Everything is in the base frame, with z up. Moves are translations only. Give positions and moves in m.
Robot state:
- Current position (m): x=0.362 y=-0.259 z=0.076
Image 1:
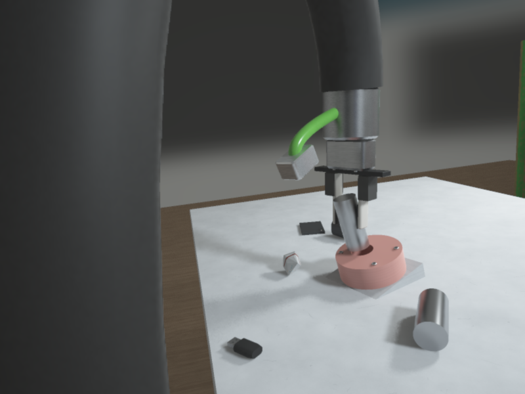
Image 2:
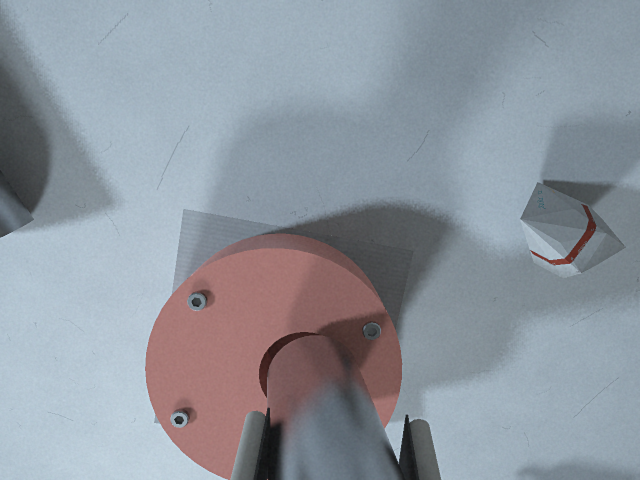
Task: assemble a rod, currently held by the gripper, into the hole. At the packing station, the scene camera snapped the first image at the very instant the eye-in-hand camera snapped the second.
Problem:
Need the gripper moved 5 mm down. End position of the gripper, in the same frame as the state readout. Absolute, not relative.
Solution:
x=0.362 y=-0.259 z=0.071
